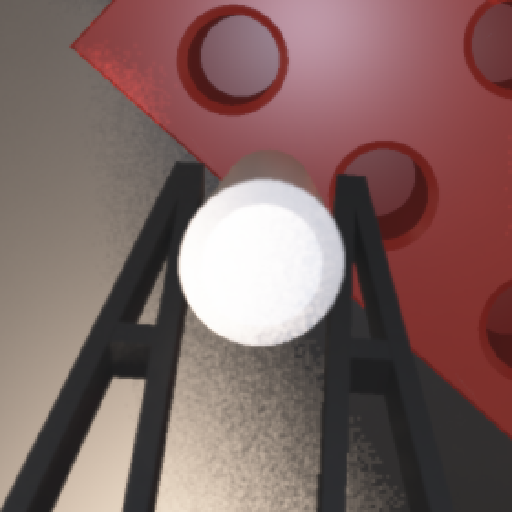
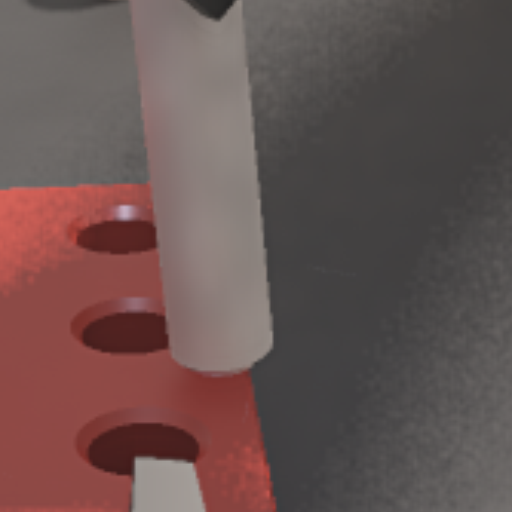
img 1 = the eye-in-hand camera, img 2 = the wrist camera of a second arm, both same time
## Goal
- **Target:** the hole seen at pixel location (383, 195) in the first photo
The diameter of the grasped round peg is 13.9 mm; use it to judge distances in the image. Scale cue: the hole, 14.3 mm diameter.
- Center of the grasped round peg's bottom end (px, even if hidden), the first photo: (267, 194)
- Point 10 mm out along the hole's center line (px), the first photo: (388, 206)
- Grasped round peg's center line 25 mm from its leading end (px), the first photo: (266, 208)
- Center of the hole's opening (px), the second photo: (132, 325)
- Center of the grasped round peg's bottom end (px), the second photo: (222, 357)
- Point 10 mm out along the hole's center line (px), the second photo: (130, 260)
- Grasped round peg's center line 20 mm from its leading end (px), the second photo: (208, 224)
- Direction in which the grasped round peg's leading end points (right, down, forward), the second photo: [0.08, 0.91, 0.41]
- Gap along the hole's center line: 2 mm
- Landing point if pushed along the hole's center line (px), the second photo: (222, 368)
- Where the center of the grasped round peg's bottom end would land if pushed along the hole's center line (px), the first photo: (268, 192)

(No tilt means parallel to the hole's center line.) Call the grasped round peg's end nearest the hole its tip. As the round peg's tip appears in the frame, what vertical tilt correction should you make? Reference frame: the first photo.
Tip tilted up

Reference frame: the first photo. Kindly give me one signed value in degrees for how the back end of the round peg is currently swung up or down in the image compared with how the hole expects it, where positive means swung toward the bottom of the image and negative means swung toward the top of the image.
-5°

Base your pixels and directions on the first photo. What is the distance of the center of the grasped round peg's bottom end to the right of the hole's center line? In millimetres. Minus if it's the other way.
-18

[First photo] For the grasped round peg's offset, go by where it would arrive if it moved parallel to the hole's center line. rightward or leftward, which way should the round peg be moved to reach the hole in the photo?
rightward

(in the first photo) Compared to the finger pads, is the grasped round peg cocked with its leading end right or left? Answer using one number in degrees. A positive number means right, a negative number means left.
-1

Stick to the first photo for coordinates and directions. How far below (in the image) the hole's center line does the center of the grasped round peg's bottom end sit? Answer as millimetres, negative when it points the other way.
-1

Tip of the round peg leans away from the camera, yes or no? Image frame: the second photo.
Yes
